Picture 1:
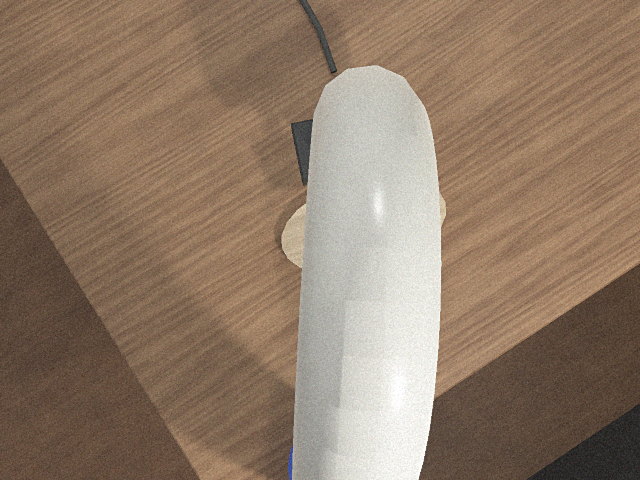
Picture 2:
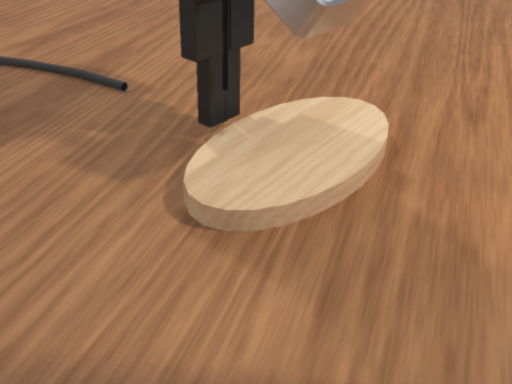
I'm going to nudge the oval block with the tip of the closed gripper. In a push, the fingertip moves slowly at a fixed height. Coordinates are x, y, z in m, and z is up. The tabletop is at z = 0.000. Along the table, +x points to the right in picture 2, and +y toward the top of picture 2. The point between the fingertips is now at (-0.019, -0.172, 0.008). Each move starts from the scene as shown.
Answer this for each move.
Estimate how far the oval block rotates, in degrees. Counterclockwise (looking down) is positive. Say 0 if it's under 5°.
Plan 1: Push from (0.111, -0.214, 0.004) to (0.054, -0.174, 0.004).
26
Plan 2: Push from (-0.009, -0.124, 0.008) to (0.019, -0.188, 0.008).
0
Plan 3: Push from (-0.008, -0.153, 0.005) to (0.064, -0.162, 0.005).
-29
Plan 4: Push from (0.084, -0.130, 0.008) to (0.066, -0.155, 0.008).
0
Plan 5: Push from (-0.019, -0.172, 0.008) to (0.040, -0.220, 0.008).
0
